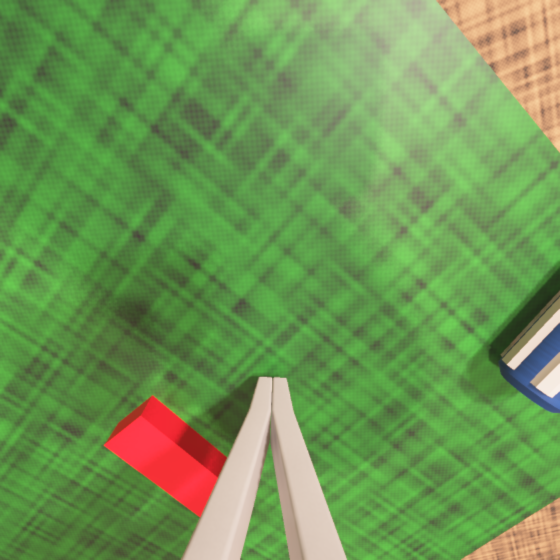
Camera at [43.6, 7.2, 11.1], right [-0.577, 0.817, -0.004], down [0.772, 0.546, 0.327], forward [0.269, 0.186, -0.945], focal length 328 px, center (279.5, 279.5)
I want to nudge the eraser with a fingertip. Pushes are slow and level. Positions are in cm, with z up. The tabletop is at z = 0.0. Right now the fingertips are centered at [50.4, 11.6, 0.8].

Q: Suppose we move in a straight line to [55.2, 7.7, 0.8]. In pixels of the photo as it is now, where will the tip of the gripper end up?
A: [123, 429]

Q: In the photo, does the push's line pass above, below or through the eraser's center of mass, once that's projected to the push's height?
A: Above it

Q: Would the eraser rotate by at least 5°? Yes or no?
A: Yes
